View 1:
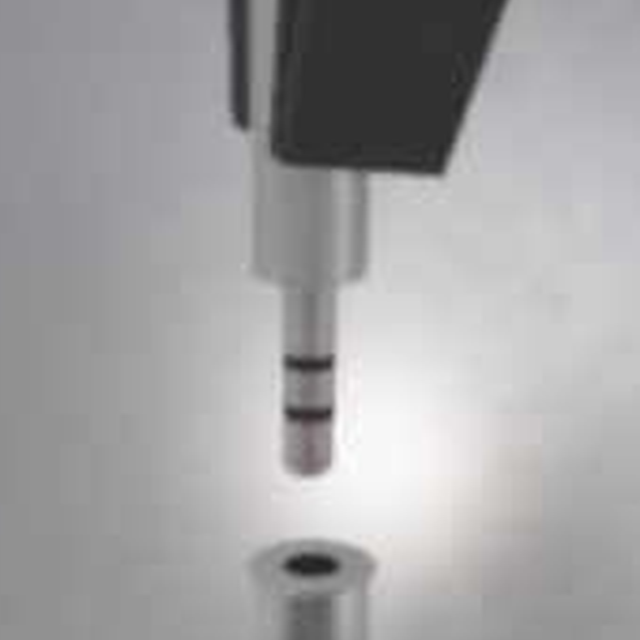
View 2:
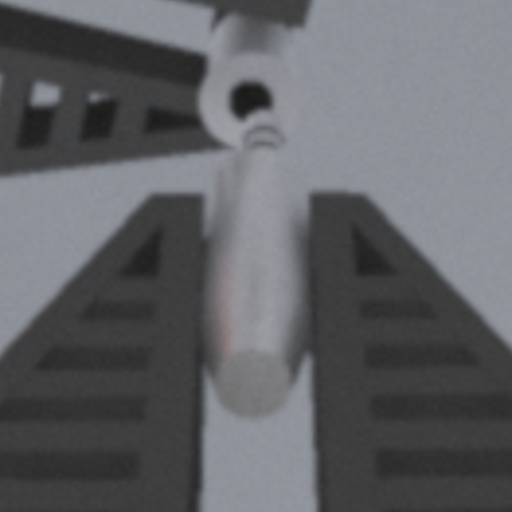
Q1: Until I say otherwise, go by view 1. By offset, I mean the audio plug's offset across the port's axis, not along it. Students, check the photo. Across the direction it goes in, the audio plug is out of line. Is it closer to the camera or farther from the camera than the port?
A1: Farther
